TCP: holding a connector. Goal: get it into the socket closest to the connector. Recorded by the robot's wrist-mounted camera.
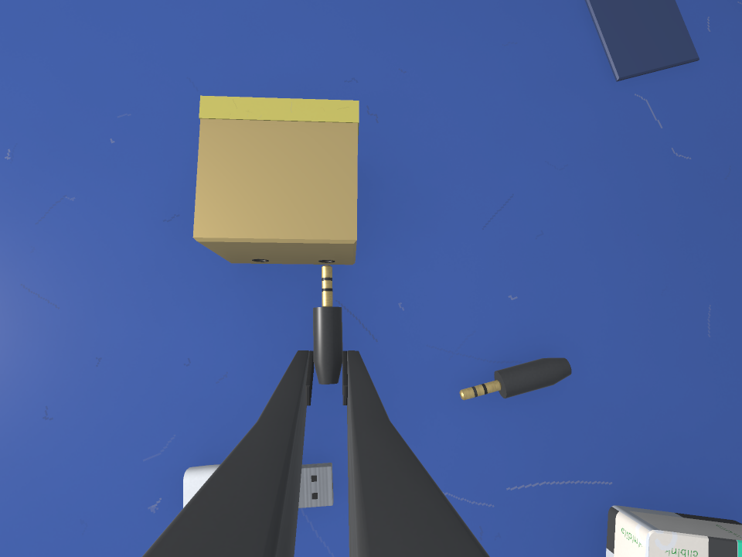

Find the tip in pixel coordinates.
(326, 265)

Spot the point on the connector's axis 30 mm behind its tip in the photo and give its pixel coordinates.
(328, 357)

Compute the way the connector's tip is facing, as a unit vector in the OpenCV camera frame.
[-0.03, -0.99, 0.14]

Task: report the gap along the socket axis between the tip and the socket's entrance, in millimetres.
1.4 mm

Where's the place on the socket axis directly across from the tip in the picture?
(326, 265)

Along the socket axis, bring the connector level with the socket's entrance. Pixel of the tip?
(326, 261)

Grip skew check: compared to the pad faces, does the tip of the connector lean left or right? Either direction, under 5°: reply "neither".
neither

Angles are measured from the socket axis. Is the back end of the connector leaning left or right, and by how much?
Right, 1.9°

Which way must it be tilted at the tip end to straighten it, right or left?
right

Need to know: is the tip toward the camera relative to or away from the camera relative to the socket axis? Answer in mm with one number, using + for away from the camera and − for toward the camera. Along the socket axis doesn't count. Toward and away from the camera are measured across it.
+0.6

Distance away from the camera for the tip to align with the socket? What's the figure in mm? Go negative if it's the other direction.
-0.6
